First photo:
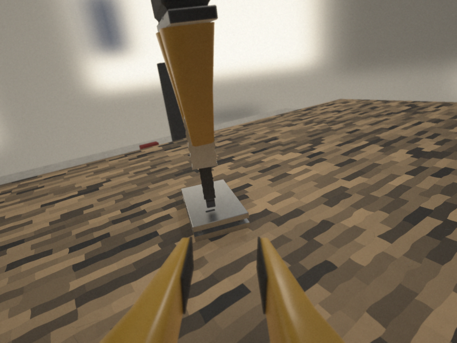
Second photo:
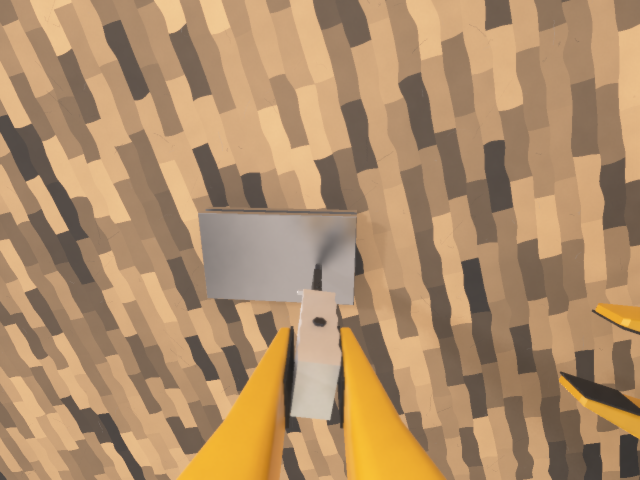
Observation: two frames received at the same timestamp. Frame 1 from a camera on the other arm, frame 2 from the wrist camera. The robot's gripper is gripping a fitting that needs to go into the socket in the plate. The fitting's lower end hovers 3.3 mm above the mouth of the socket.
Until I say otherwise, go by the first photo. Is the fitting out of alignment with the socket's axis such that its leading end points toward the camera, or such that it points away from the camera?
Away
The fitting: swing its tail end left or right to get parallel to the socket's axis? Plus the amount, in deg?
0°
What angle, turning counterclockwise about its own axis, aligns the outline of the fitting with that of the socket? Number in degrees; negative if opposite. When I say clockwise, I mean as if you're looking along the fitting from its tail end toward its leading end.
8
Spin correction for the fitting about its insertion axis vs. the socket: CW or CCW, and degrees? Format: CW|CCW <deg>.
CCW 8
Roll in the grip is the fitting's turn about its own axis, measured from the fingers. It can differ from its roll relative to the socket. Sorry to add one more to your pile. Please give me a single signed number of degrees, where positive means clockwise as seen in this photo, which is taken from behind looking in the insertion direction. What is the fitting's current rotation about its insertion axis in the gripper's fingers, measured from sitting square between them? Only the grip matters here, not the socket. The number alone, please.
8
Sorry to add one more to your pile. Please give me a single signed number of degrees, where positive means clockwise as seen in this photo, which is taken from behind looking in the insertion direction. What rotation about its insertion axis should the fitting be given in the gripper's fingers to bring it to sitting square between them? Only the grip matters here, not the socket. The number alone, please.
-8
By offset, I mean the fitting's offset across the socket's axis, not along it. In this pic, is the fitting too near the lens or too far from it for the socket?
Too far
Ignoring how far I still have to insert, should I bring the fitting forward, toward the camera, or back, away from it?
I should bring it forward.
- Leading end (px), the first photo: (211,206)
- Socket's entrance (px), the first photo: (210,210)
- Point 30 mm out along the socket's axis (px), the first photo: (205,178)
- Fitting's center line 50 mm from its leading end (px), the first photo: (202,153)
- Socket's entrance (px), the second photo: (318,271)
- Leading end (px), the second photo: (316,271)
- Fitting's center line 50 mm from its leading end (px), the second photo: (315,328)
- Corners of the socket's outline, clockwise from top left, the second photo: (315,263), (321,263), (321,278), (315,278)
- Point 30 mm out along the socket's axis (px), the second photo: (311,299)
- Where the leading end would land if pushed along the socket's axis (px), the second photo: (317,268)
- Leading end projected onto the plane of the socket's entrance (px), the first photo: (211,209)
